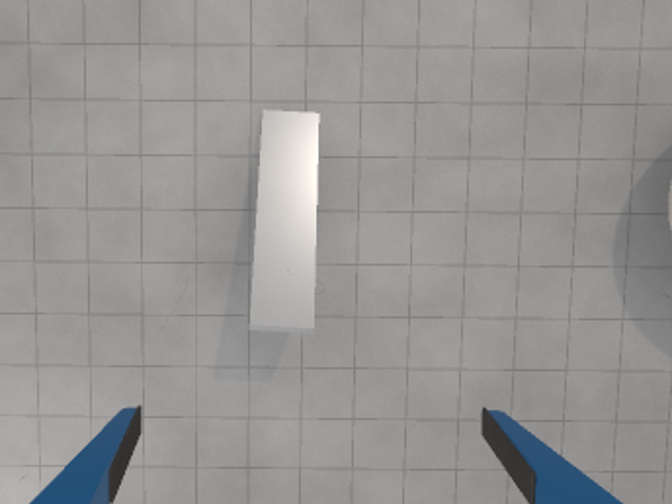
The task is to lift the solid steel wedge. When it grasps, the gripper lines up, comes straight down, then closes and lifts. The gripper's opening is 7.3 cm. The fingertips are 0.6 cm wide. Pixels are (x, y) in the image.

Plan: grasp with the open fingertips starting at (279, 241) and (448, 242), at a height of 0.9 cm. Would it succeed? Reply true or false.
false
